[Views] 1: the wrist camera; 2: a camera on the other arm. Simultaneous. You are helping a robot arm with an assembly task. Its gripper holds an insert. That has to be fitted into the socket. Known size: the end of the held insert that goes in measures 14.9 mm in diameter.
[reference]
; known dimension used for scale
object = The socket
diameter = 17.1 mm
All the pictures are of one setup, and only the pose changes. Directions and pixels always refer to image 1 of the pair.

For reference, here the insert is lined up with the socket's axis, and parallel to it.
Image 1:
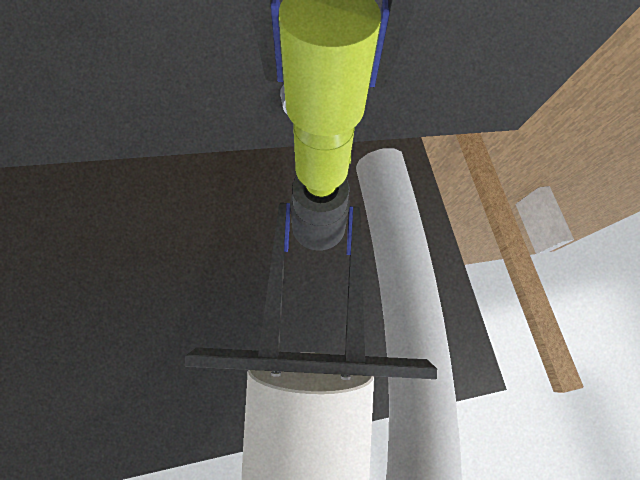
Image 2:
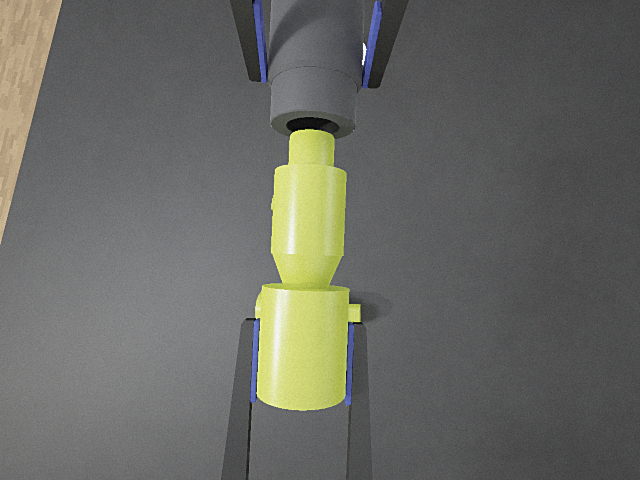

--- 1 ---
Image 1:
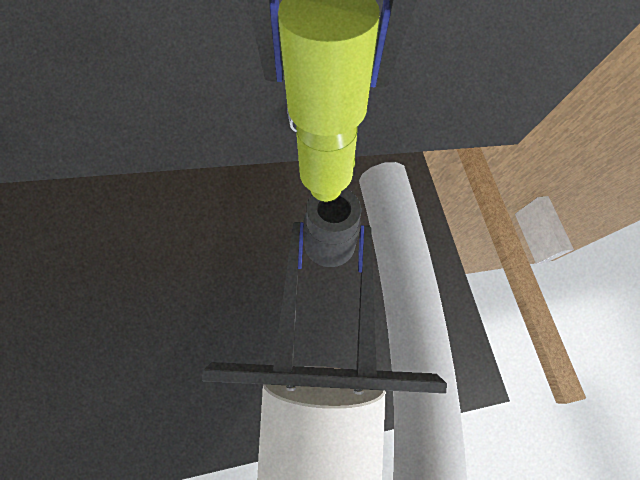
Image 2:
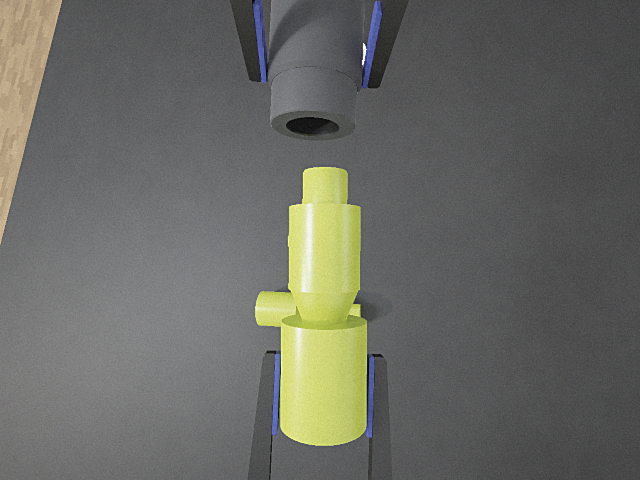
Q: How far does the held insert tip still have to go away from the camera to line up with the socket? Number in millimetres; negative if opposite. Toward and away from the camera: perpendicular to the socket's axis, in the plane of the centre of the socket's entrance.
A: -1.2
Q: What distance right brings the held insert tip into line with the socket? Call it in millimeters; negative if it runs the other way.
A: 4.9
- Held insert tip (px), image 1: (325, 189)
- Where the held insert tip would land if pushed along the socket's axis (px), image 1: (324, 205)
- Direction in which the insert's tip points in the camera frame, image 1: [0.00, 0.48, 0.88]
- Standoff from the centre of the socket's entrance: 14.4 mm
